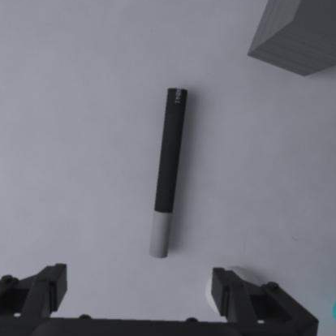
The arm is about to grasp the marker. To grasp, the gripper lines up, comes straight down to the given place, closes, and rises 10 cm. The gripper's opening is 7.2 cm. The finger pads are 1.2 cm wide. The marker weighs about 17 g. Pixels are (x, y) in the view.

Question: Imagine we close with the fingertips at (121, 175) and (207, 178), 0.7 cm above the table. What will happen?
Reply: It's held firmly, and lifts cleanly.
